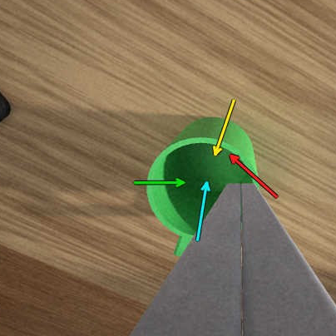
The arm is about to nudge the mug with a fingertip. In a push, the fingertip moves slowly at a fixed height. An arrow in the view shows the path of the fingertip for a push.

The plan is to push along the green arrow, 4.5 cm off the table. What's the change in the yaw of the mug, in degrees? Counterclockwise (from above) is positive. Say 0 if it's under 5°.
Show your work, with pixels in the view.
The push goes from (134, 182) to (183, 182).
In the view, it goes mostly right.
The center of mass is at (208, 175). Projected to the push's height, it's at (206, 180).
The push's line passes through the center of mass.
Pushing right, through the center of mass, slides it with almost no turn.
Answer: 0
